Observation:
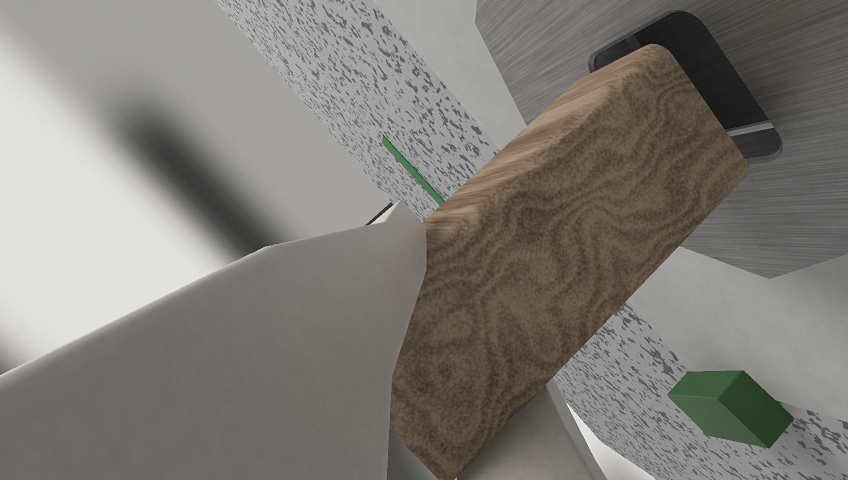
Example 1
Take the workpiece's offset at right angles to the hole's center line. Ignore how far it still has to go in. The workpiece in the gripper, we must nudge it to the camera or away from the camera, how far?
Away from the camera, 1.0 mm.
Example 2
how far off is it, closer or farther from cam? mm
closer, 1.0 mm
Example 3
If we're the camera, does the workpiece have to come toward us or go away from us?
away from us
